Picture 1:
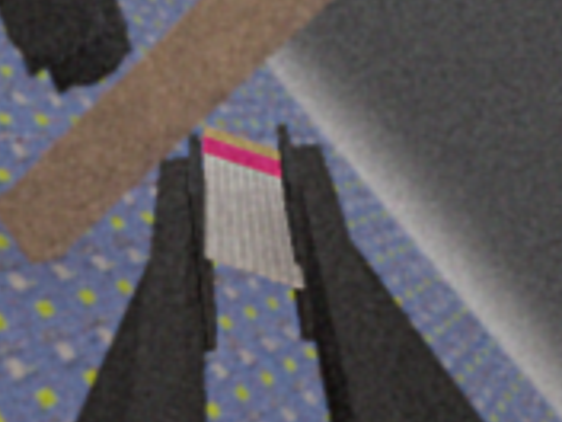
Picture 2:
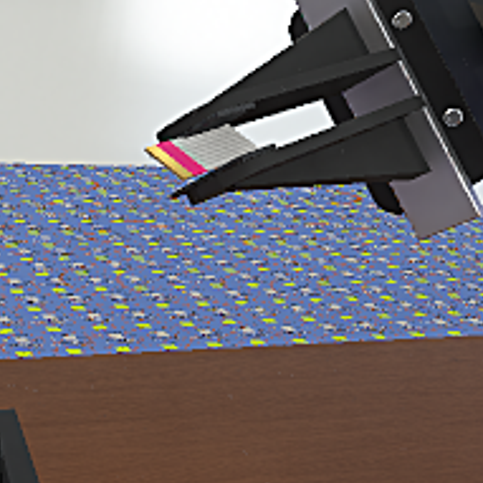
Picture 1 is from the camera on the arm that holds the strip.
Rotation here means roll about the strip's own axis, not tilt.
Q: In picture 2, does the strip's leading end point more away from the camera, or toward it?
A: toward
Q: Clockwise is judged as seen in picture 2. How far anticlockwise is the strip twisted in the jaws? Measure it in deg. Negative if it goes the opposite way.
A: 26
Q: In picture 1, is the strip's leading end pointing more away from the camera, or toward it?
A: away
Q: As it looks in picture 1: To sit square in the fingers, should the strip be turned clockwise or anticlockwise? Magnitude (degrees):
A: anticlockwise, 26 degrees
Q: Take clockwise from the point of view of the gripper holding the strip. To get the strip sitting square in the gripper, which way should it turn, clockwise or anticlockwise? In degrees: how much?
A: anticlockwise, 26 degrees
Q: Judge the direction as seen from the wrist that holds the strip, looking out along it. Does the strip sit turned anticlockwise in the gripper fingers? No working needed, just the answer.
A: no
